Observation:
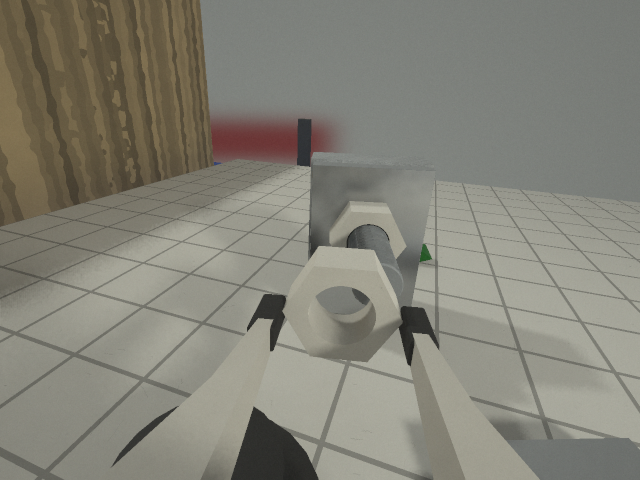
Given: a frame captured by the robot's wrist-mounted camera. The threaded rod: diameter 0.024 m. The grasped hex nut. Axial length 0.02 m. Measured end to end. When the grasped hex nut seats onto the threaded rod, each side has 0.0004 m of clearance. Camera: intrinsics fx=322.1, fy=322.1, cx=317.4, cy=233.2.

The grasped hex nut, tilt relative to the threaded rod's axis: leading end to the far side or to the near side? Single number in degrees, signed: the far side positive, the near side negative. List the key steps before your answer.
If it were straight, the grasped hex nut would be seen about 33° from end-on
It's seen about 28° from end-on
Its tail end leans 33 - 28 = 5° to the near side, so its leading end points to the far side
Answer: 5
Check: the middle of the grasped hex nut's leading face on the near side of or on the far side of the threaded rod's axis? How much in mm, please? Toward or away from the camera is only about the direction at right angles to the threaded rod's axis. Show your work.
Leading end at (342, 289), threaded rod at (377, 286)
Gap along the axis ≈ 6.7 mm
Pushed straight on, it lands at (342, 281)
Its miss has a component of 9.7 px to the near side
Scale that way ≈ 1.93 px/mm
Offset = 9.7 / 1.93 = 5.0 mm
Answer: 5.0 mm to the near side
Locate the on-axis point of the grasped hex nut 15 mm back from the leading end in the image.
(342, 308)
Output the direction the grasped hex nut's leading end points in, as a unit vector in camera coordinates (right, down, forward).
[0.09, -0.32, 0.94]
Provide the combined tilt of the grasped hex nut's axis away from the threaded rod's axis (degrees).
5
